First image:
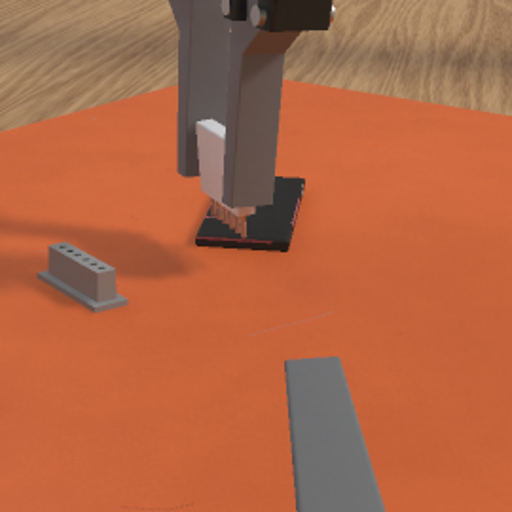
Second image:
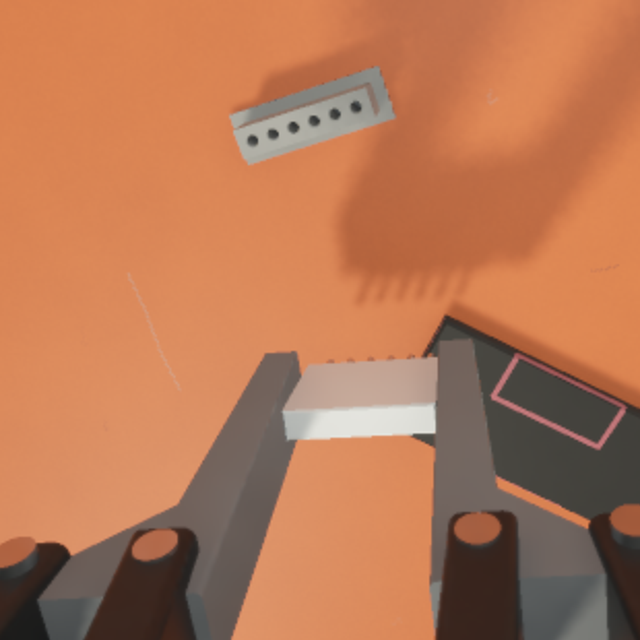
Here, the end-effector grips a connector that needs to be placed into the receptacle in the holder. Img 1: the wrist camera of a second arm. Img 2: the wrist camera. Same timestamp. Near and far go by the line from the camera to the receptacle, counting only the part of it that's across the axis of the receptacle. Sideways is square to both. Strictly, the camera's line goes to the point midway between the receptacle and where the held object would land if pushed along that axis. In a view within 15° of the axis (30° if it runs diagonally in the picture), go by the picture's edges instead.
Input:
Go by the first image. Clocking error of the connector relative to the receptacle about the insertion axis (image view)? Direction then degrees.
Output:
CW 12 deg
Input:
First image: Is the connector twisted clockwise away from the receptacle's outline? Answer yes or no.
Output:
Yes
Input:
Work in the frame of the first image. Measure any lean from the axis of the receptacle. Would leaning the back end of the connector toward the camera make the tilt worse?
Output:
Yes
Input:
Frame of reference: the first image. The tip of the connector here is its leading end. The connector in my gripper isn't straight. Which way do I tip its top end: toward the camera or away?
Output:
Away from the camera.
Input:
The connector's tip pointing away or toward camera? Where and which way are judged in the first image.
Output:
away
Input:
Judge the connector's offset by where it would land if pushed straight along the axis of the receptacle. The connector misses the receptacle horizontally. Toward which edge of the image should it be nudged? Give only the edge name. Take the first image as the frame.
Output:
left
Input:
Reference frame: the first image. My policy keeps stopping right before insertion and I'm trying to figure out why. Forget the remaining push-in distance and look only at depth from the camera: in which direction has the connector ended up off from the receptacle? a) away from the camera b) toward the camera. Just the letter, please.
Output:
a
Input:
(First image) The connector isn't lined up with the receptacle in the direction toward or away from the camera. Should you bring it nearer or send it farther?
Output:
Nearer
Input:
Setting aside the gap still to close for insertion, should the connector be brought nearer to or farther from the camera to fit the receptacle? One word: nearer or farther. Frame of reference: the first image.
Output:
nearer
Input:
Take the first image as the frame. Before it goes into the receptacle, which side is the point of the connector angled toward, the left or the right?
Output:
It's angled toward the right.
